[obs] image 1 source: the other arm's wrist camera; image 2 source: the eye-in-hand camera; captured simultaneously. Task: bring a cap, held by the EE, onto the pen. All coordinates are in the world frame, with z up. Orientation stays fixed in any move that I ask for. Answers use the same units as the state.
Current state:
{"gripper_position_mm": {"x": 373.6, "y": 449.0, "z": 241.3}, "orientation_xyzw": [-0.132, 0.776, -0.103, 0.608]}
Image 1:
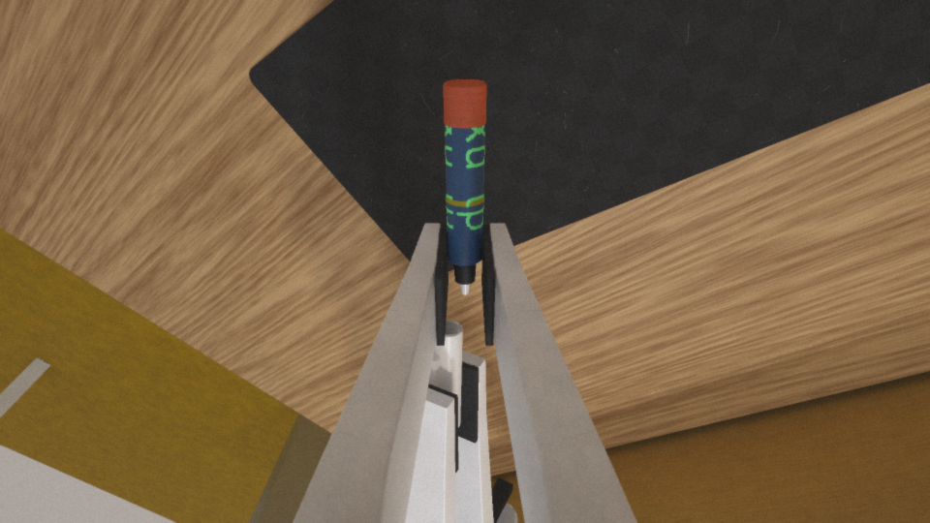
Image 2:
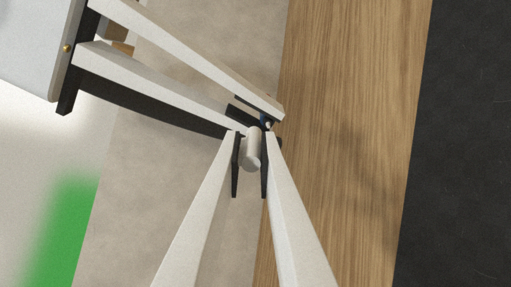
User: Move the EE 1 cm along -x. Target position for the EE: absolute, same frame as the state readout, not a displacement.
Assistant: {"x": 363.6, "y": 449.0, "z": 241.3}
